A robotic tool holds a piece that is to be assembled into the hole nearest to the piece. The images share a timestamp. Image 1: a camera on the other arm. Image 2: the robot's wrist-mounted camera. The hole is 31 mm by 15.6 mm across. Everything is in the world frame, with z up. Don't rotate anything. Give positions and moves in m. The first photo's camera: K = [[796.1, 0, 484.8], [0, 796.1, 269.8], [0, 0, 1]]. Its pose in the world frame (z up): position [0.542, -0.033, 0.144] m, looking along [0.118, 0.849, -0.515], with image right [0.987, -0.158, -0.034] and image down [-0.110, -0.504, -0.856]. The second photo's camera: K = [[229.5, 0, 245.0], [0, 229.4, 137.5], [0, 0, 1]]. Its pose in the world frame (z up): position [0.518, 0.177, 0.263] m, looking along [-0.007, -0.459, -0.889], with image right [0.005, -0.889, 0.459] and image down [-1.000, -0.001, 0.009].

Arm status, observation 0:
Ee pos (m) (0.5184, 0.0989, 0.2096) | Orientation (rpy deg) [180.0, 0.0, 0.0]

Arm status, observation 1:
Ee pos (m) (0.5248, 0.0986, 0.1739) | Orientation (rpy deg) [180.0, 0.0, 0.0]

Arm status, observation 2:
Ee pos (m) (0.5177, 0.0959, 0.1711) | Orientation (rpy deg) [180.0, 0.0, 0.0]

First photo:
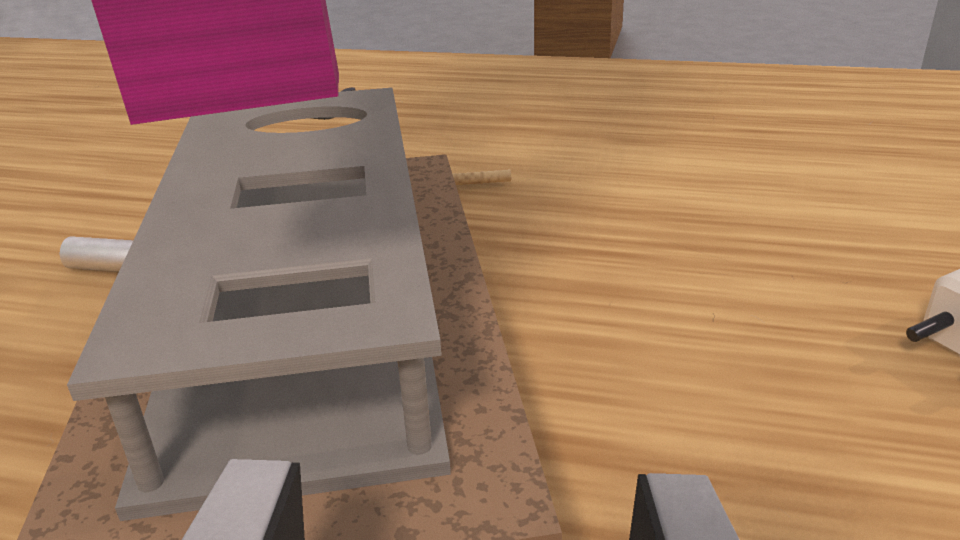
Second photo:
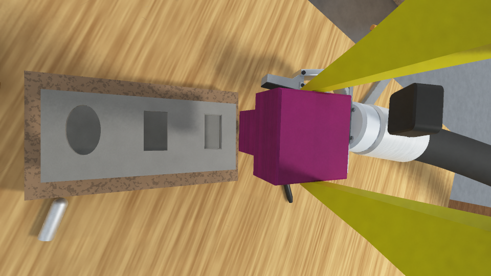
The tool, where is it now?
(0.5177, 0.0959, 0.1711)
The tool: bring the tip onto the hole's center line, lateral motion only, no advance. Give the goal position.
(0.5177, 0.1092, 0.1711)
